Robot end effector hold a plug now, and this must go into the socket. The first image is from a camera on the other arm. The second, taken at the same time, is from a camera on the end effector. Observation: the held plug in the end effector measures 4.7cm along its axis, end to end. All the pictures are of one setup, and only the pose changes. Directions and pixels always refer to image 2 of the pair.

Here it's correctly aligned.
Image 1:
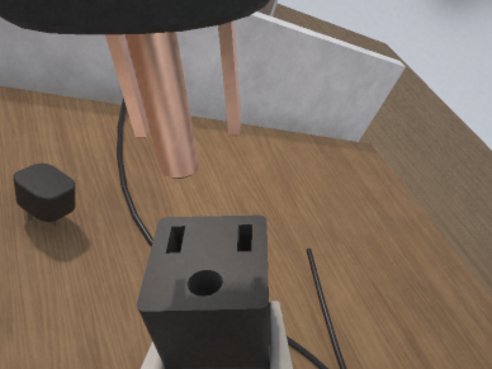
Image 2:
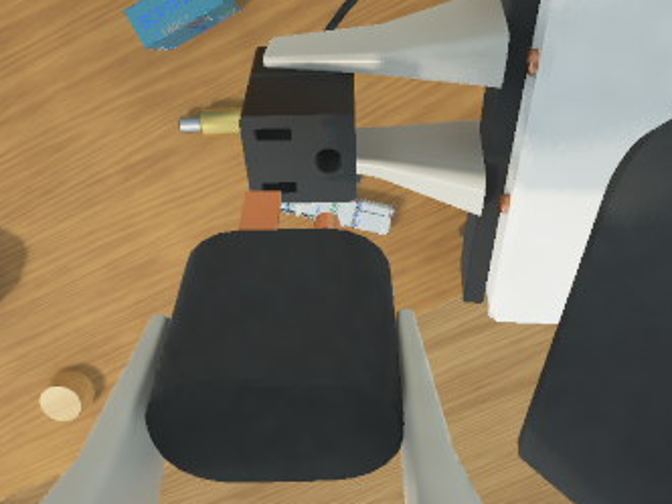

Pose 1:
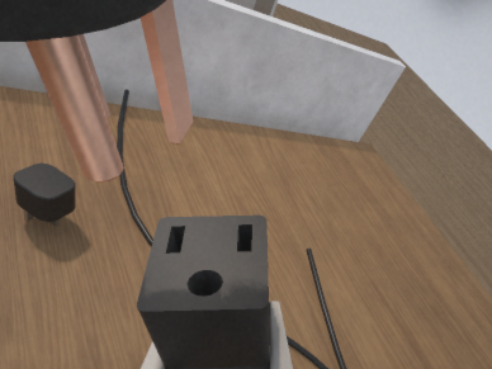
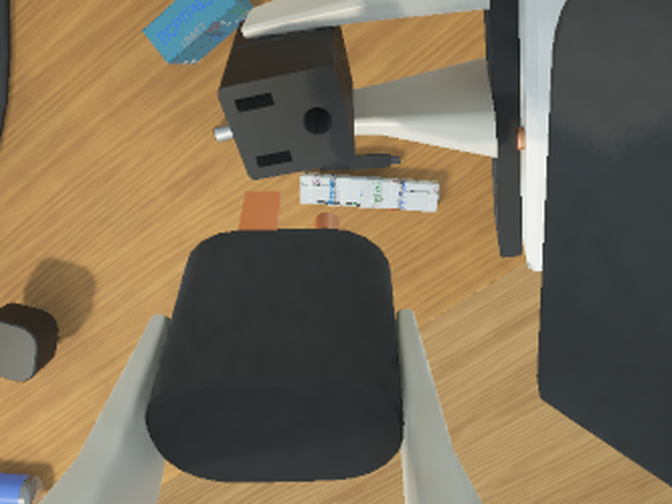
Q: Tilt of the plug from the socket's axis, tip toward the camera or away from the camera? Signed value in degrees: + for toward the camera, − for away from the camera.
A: 0
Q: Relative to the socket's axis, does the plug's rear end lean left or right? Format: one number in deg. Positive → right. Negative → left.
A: 0
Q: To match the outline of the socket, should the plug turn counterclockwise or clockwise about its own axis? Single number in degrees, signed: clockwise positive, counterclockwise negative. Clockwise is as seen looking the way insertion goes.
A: -11
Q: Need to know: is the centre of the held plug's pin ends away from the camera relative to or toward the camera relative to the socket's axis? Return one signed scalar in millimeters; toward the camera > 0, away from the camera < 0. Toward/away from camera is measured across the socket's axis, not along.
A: -7.7
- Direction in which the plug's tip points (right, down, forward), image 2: [-0.02, -0.71, 0.70]

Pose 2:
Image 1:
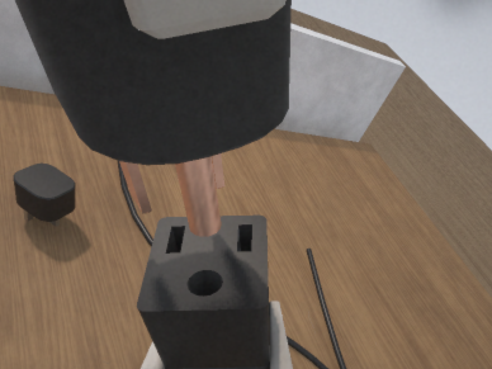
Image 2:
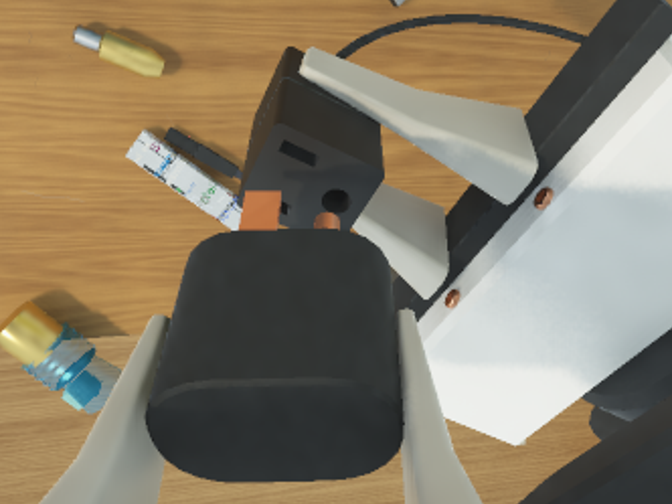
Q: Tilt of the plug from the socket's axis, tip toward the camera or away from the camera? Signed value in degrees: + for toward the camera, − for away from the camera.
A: 0
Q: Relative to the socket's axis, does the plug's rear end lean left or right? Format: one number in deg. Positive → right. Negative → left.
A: 0
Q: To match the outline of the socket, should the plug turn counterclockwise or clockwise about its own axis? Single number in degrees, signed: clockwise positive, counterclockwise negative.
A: +29
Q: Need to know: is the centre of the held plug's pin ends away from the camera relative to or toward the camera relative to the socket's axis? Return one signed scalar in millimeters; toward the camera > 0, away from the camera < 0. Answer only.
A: -0.9
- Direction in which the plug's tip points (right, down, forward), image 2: [-0.02, -0.71, 0.70]

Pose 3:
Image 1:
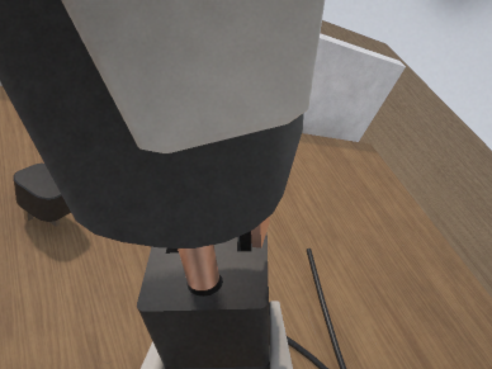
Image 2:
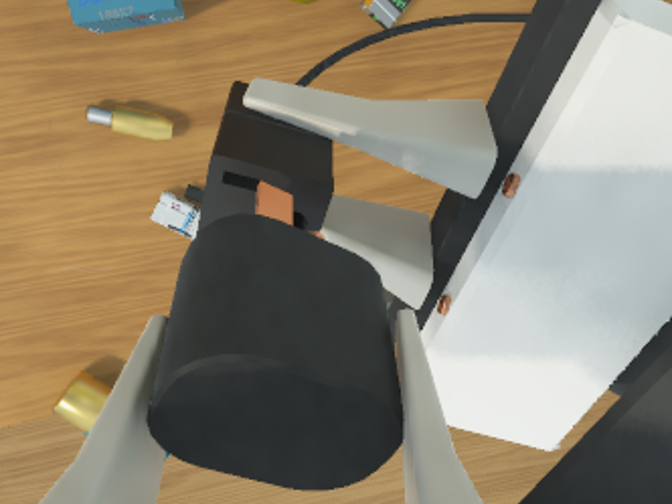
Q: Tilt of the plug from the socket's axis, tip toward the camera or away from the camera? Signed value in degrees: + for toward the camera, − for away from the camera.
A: 0
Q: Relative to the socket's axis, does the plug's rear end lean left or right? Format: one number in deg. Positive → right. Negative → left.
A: +2
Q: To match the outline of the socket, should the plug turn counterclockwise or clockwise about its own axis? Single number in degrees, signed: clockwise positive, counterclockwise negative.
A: -13
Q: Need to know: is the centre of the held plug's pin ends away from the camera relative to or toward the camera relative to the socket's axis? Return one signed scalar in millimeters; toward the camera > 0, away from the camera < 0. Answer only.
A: +1.6
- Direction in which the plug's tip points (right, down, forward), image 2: [-0.08, -0.68, 0.73]

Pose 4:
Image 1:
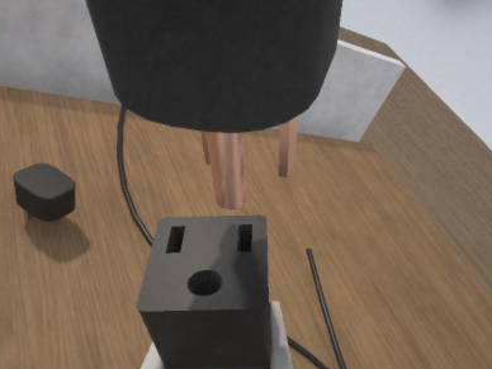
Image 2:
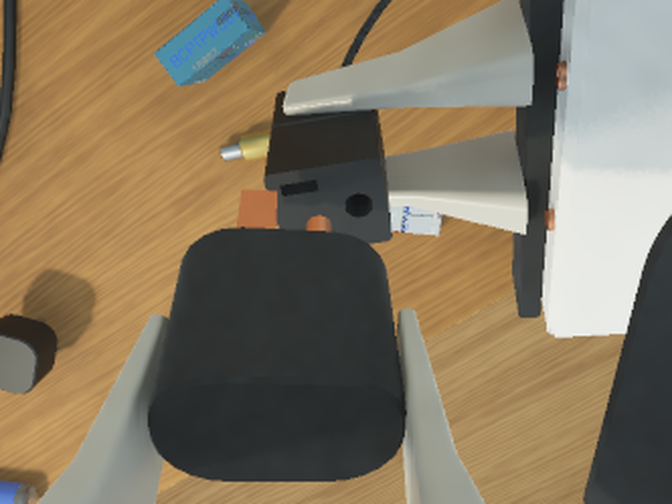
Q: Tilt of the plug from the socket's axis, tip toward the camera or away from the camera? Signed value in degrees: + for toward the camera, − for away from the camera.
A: -2
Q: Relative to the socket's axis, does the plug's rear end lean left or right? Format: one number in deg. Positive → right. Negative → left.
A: +2
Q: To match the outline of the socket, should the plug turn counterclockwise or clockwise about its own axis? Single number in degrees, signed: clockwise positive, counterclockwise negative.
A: -16
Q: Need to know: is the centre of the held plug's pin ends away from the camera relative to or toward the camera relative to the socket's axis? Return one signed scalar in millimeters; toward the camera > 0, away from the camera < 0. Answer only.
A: +4.6
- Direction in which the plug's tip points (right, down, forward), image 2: [-0.06, -0.70, 0.71]
